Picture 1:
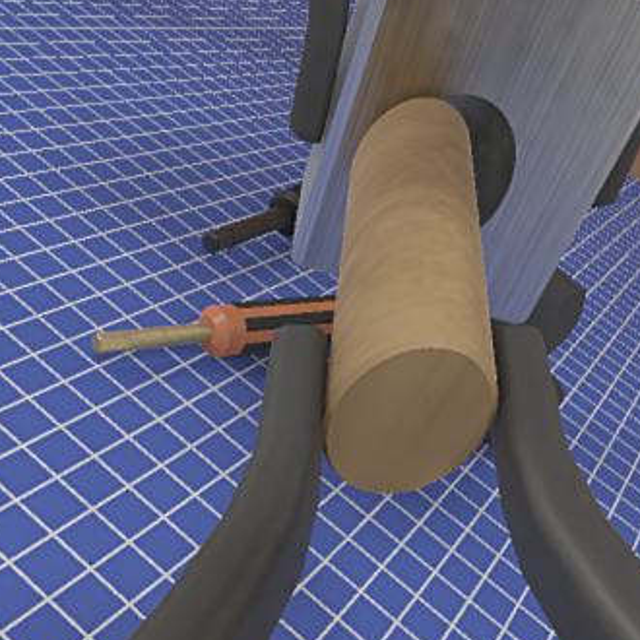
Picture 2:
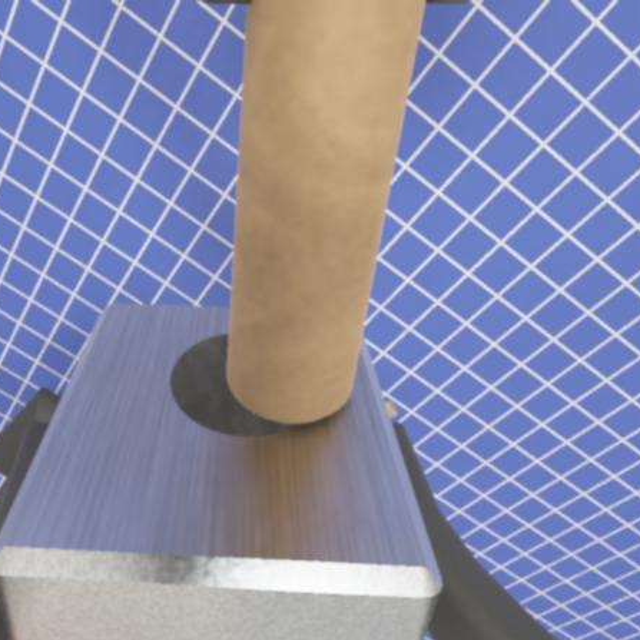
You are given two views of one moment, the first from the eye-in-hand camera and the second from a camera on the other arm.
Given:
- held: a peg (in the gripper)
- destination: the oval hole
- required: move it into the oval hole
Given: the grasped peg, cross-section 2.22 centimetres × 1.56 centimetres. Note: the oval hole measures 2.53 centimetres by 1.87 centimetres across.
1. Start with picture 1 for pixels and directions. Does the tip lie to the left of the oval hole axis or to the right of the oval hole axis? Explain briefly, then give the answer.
Tip at (409, 167), oval hole at (445, 176)
Gap along the axis ≈ 0.3 mm
Pushed straight in, it lands at (409, 165)
Its miss has a component of 35.8 px left
Scale that way ≈ 7.05 px/mm
Offset = 35.8 / 7.05 = 5.1 mm
Answer: Left
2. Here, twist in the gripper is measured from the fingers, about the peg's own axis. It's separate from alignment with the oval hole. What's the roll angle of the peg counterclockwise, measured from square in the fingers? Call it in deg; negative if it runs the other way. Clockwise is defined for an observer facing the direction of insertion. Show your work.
Across its tip, its midline runs from (362, 147) to (454, 185)
Square in the fingers, that would run from (358, 166) to (459, 167)
So it's rolled about 24° clockwise
Answer: -24
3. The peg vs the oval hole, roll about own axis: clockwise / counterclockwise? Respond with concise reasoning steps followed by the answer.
Across its tip, its midline runs from (362, 147) to (454, 185)
Matched to the oval hole, that would run from (360, 151) to (456, 181)
So it's rolled about 6° clockwise
Answer: Clockwise
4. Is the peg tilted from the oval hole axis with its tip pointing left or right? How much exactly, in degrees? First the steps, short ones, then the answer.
Tip at (409, 167)
50 mm back along its center line: (407, 420)
If it were straight, that would be at (418, 418)
The difference has a component of 11.2 px left
At about 10.38 px/mm, that's 11.2 / 10.38 = 1.1 mm
Its tail end leans asin(1.1 / 50) = 1° that way, so its tip points right
Answer: Right, 1°
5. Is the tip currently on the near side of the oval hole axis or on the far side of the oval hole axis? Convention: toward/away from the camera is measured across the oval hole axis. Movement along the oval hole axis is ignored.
Near side
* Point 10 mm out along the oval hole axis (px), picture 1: (449, 213)
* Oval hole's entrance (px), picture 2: (244, 378)
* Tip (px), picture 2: (289, 377)
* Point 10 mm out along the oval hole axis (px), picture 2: (248, 304)
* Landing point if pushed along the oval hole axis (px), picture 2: (288, 379)
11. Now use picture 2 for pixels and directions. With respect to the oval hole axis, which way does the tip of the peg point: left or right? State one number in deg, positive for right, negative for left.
-1
